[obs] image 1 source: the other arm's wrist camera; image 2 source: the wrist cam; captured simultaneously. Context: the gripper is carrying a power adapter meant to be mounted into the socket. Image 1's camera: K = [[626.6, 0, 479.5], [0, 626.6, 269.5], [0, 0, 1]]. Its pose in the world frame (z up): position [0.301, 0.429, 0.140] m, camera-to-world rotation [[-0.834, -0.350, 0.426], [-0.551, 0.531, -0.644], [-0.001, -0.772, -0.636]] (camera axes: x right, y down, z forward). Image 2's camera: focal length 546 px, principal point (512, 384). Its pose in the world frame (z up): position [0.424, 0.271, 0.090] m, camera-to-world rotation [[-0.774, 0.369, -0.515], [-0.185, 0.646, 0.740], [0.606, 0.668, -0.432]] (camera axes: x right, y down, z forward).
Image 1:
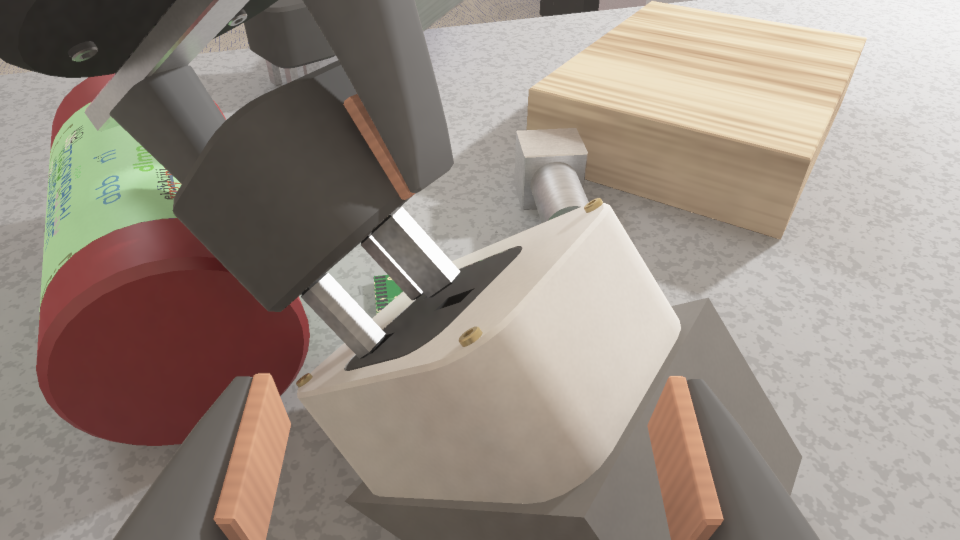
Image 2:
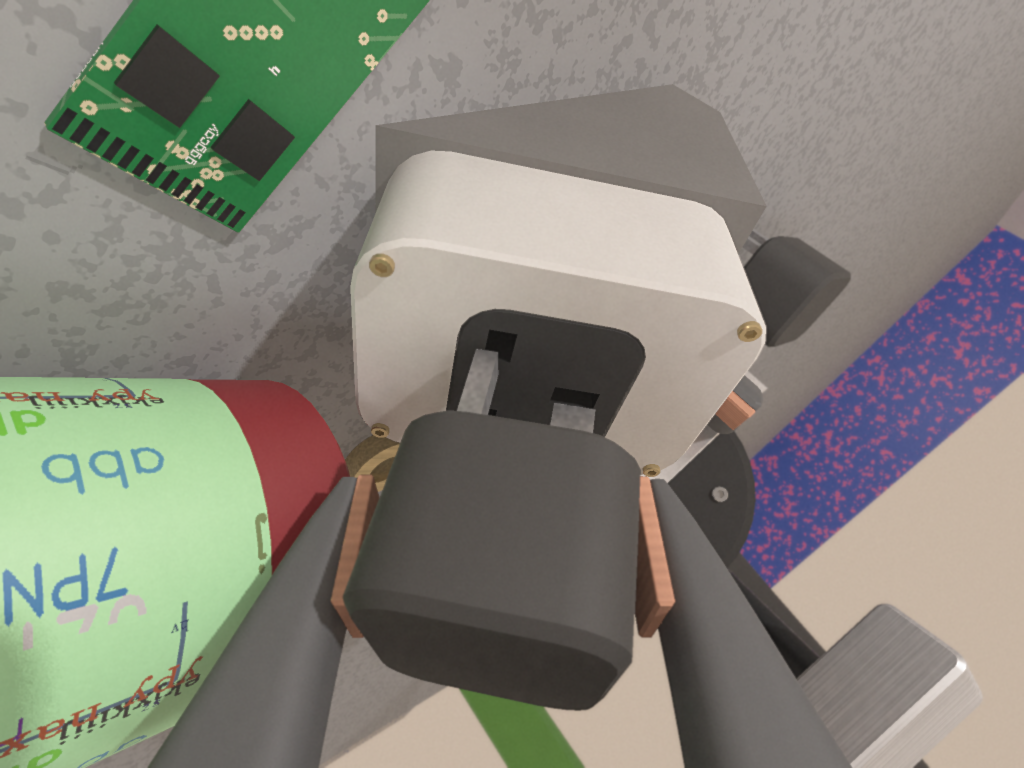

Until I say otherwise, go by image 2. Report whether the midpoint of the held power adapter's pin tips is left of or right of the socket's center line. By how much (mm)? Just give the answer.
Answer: left, 0.2 mm
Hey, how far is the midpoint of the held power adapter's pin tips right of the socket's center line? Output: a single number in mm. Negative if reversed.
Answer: -0.2
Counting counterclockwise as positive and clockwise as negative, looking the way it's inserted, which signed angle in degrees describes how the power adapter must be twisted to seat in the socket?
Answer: -9°
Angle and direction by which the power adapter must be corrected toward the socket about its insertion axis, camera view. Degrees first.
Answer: 9° clockwise
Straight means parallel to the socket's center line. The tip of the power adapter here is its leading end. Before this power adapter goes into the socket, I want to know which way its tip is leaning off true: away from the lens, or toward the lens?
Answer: Toward the lens
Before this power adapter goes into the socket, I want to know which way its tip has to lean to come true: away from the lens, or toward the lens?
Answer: Away from the lens
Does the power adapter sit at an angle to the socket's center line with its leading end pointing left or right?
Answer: right
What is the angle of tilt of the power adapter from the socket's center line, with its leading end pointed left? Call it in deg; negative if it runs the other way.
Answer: -8
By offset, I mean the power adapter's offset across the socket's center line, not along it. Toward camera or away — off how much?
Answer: 0.9 mm away from the camera.
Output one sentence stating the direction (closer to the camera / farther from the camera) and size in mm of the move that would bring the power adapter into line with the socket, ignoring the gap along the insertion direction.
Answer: Move it 0.9 mm closer to the camera.
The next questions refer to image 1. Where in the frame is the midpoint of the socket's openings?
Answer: (433, 306)
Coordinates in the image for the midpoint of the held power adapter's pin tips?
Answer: (424, 301)
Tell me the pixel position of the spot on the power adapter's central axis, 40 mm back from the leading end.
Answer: (294, 158)
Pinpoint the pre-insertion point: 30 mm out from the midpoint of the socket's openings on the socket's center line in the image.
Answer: (352, 190)
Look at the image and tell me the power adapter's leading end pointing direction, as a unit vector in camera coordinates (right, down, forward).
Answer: [0.66, 0.74, 0.15]
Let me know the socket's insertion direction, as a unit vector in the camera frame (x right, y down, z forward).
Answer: [0.55, 0.81, 0.20]
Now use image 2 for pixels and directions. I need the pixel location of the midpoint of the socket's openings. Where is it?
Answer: (537, 392)
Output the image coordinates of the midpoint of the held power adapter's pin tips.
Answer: (536, 404)
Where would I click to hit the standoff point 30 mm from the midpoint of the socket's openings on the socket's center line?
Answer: (534, 532)
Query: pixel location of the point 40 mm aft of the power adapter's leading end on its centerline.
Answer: (494, 611)
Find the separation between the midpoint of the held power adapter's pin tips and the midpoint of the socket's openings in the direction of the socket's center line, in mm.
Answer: 2.2 mm
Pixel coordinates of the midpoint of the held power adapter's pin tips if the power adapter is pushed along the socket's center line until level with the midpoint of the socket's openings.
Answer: (536, 395)
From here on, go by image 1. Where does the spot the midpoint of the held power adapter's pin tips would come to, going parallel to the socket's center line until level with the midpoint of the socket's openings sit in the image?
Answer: (430, 309)
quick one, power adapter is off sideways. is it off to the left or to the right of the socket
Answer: to the left
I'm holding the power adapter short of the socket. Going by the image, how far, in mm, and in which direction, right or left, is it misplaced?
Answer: 0.8 mm, left
